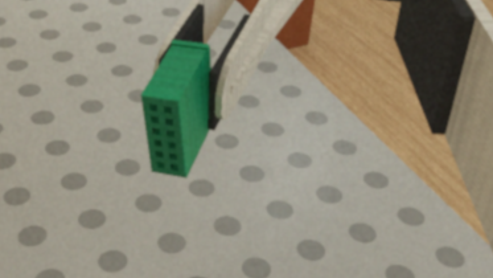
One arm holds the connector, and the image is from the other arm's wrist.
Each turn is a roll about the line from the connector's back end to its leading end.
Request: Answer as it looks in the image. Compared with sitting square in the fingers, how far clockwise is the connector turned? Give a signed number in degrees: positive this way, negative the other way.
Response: -5

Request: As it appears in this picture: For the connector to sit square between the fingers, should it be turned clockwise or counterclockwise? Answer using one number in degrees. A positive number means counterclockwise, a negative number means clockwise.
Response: -5

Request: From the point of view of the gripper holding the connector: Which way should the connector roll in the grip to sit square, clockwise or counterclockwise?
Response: Counterclockwise

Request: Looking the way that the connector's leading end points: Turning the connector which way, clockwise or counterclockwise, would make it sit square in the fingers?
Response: Counterclockwise
